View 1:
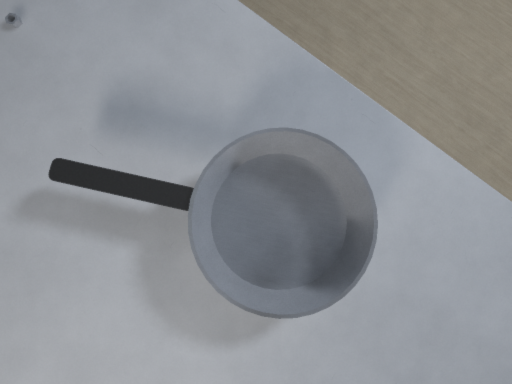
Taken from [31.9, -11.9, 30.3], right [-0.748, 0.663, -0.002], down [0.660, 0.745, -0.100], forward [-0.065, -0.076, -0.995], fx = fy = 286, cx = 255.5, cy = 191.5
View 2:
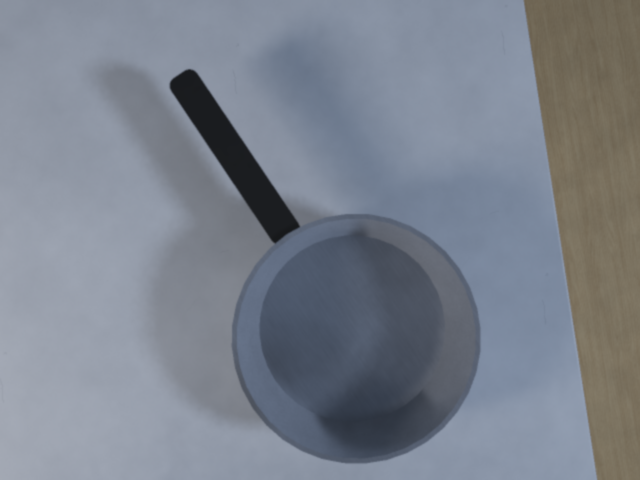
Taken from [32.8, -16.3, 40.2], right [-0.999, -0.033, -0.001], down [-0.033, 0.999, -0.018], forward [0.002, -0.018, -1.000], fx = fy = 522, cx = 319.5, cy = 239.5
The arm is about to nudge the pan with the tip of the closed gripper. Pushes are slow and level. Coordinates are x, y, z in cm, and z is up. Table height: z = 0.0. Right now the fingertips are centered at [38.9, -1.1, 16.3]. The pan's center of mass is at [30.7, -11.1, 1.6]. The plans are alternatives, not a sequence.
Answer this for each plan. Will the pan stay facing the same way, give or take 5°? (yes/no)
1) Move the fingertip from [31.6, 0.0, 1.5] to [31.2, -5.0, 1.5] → yes
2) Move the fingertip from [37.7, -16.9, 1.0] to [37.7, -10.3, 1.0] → no
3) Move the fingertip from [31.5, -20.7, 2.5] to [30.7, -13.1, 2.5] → yes
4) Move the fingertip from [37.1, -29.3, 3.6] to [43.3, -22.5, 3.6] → no
